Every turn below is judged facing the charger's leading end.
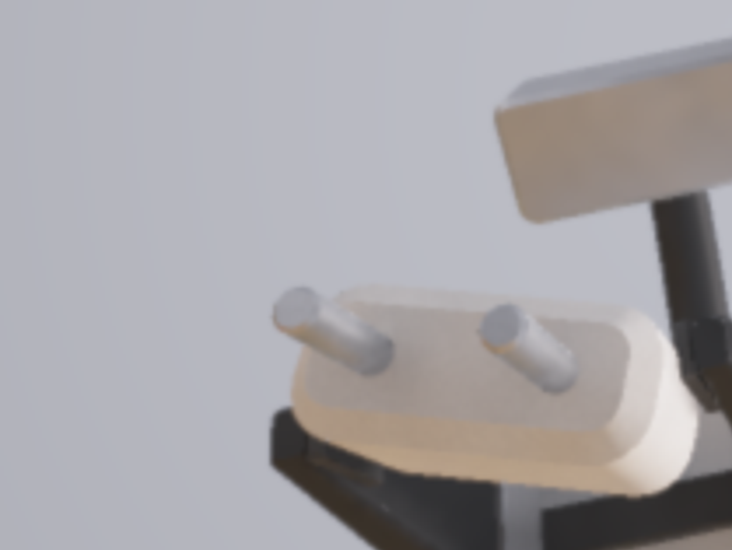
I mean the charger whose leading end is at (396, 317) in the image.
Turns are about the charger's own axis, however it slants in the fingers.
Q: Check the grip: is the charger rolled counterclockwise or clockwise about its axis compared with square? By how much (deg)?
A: Clockwise, 17 deg
